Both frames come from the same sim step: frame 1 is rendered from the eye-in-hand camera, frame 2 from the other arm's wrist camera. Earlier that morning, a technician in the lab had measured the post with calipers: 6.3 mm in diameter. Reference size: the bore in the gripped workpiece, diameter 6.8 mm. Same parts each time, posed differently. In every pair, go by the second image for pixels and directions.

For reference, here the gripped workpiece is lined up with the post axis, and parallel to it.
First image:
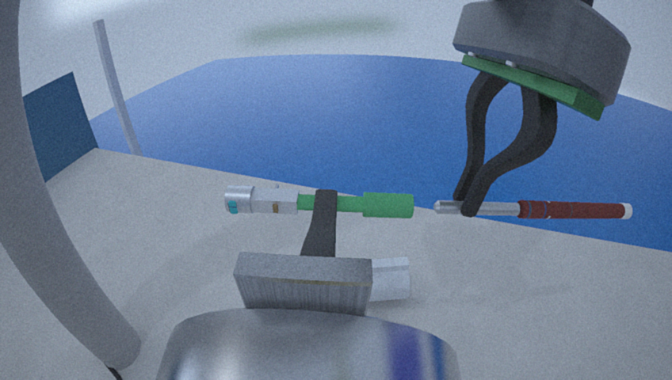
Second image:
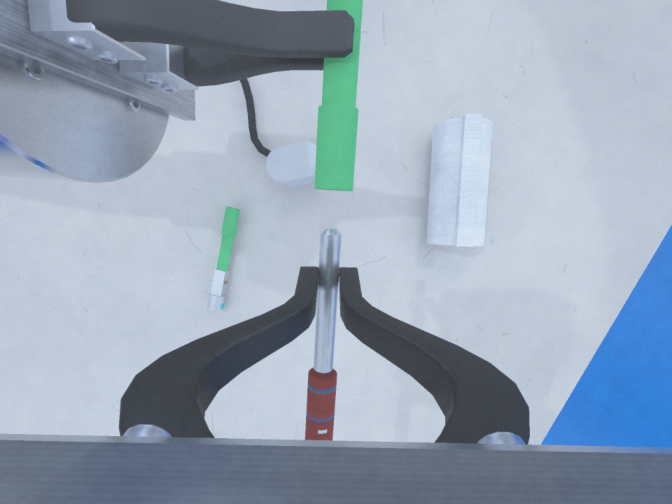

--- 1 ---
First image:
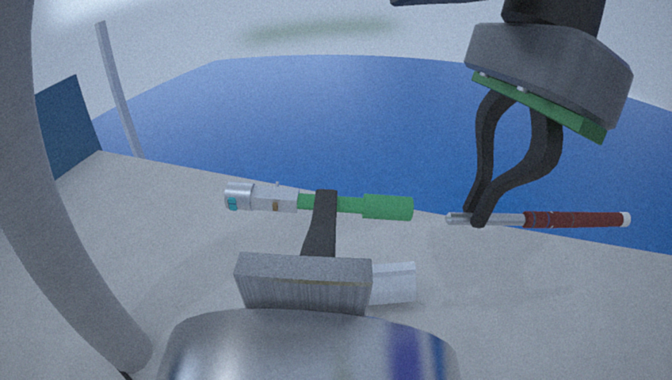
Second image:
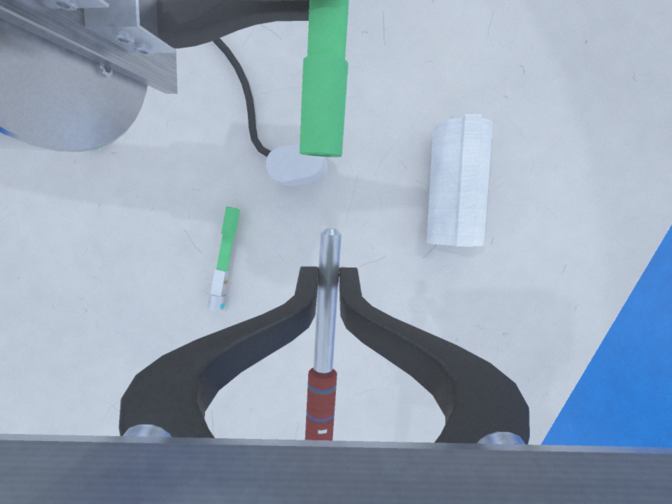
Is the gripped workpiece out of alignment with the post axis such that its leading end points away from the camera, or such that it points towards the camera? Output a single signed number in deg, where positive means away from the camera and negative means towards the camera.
2
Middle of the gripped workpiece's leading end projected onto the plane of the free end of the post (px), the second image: [316, 230]
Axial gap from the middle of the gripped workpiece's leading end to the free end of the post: 19.5 mm

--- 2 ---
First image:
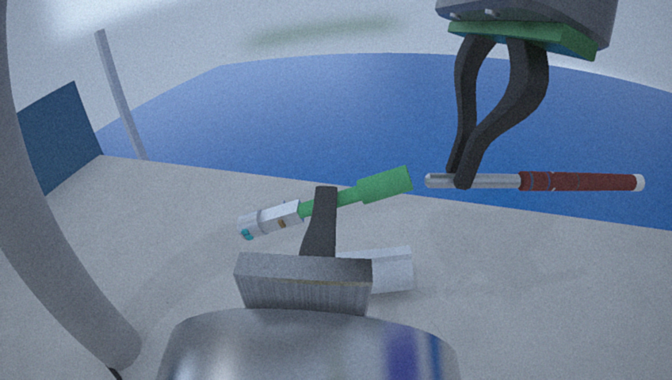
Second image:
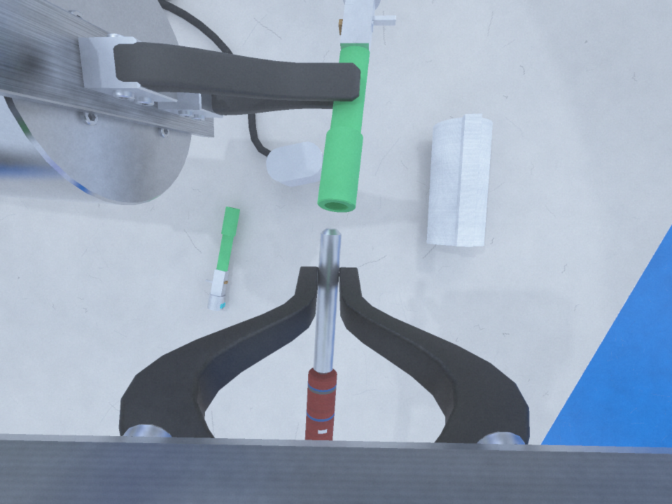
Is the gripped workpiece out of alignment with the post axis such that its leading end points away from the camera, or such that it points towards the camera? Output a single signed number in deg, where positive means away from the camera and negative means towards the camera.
-21
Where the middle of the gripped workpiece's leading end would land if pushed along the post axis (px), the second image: [334, 229]
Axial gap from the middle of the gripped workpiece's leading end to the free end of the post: 6.5 mm

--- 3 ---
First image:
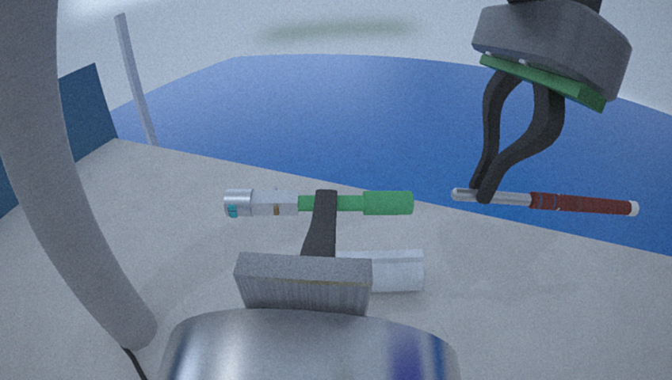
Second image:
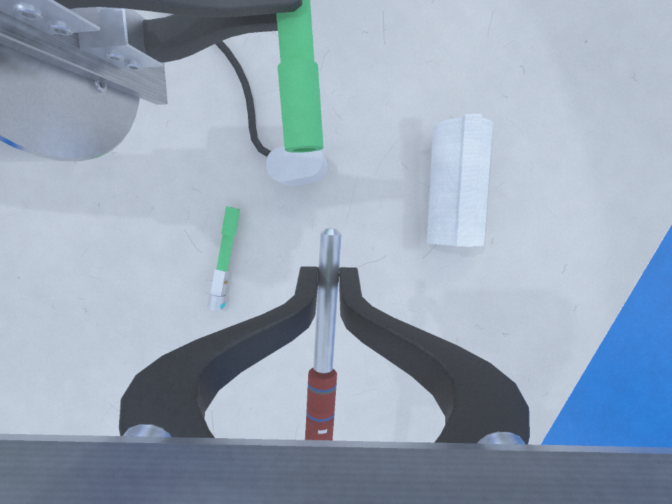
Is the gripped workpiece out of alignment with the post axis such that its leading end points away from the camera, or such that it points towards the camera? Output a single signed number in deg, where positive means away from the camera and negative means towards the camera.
-1
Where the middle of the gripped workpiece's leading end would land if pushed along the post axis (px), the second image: [301, 226]
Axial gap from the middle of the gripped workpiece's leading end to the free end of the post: 21.6 mm

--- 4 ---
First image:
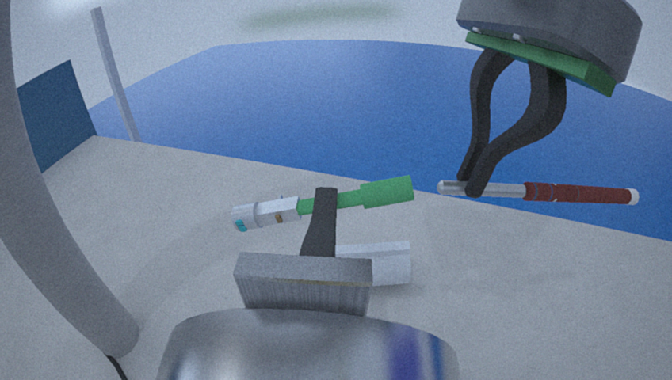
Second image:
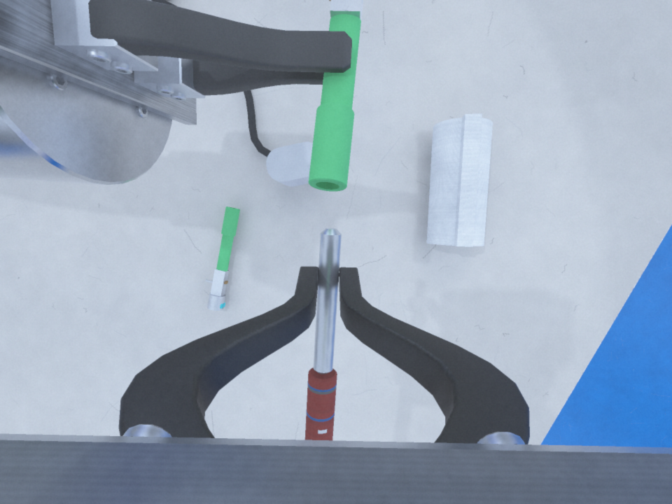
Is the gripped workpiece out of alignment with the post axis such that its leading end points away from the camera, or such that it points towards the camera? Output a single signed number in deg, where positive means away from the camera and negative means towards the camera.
-16
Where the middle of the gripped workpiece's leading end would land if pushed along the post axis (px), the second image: [325, 228]
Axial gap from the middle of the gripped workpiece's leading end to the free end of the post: 12.1 mm

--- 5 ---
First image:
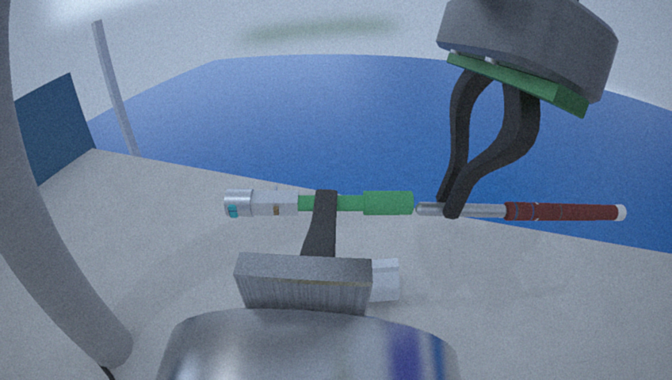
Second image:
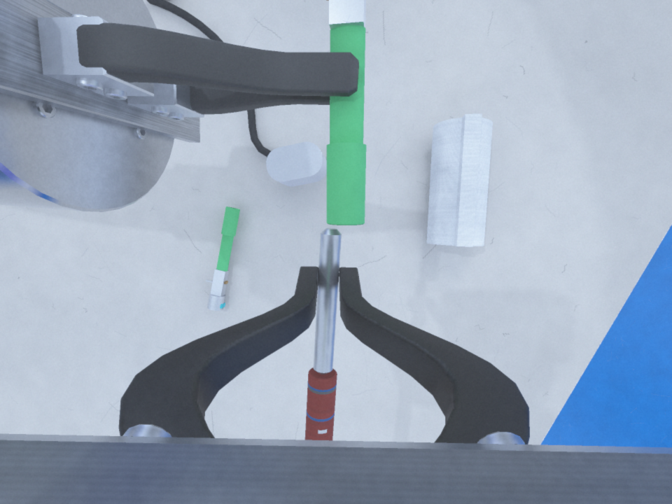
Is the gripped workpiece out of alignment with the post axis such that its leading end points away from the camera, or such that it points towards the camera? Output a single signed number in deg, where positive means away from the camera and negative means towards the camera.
-1
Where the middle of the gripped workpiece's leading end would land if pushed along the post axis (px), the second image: [345, 229]
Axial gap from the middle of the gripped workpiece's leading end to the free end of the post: 1.7 mm
